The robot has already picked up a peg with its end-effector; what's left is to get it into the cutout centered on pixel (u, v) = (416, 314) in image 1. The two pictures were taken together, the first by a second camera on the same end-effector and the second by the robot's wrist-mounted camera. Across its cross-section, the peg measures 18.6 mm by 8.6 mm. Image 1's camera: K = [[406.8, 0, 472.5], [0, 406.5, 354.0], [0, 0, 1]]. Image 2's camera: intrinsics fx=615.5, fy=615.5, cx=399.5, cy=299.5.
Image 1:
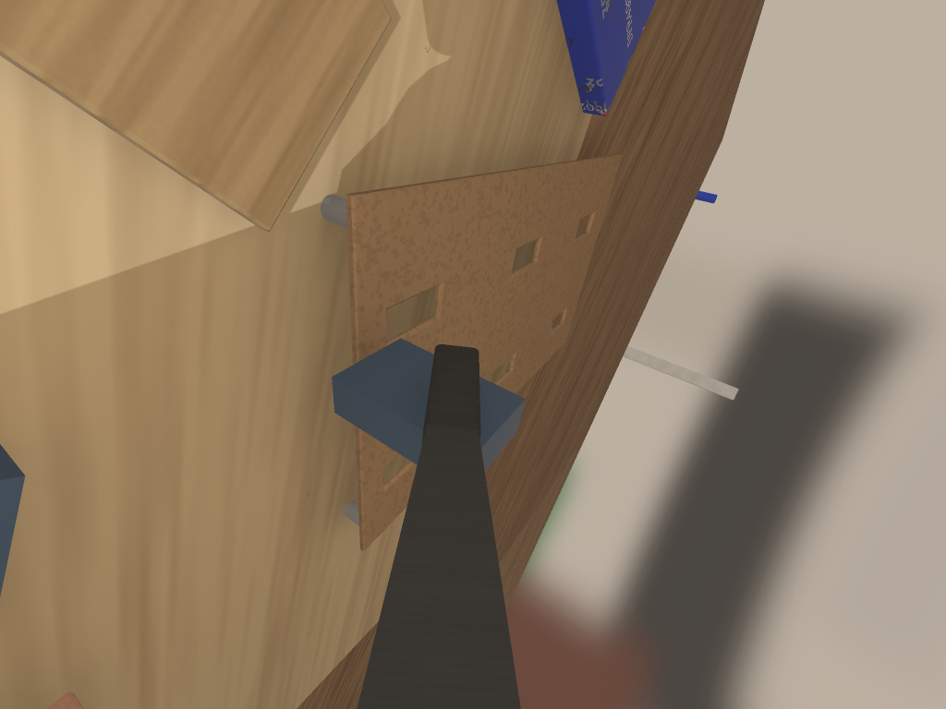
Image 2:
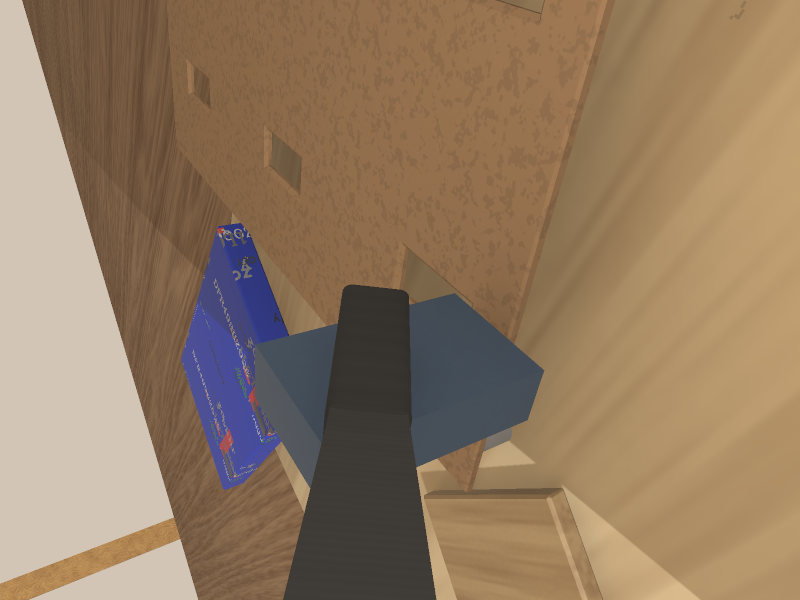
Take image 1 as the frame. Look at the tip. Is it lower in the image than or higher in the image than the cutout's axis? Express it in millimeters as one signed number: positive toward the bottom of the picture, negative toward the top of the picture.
16.1

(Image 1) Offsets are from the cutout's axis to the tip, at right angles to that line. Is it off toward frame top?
No

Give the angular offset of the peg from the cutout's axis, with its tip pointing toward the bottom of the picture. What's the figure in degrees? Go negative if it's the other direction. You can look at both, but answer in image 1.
0

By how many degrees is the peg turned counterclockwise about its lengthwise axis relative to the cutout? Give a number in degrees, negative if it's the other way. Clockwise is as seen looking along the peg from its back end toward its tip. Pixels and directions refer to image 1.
0

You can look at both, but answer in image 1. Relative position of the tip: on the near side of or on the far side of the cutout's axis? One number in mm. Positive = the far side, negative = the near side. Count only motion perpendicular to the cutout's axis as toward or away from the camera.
-12.6

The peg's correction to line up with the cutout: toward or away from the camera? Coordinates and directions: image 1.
Away

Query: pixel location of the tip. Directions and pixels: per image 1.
(369, 373)

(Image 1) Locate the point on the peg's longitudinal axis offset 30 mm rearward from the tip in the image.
(496, 443)

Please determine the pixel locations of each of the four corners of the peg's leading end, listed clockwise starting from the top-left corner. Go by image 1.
(331, 376), (400, 338), (399, 370), (334, 412)

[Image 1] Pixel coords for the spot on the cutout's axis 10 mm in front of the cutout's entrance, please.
(450, 329)

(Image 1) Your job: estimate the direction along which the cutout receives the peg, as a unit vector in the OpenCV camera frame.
[-0.83, -0.39, 0.39]

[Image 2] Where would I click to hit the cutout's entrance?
(428, 297)

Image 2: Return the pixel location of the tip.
(489, 353)

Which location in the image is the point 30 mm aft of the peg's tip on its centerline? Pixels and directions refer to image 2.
(287, 421)

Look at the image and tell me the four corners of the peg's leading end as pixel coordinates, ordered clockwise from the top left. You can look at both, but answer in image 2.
(454, 293), (544, 370), (527, 420), (444, 340)

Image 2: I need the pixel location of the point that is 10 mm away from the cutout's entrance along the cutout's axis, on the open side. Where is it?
(377, 310)

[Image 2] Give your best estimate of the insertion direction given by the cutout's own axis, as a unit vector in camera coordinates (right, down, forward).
[0.83, -0.21, 0.51]

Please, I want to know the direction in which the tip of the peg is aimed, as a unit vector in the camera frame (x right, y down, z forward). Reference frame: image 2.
[0.83, -0.21, 0.51]

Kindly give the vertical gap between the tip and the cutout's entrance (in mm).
4.5 mm

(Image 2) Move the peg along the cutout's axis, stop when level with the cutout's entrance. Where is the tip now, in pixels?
(513, 345)

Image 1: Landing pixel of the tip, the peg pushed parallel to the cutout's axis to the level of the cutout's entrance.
(353, 364)
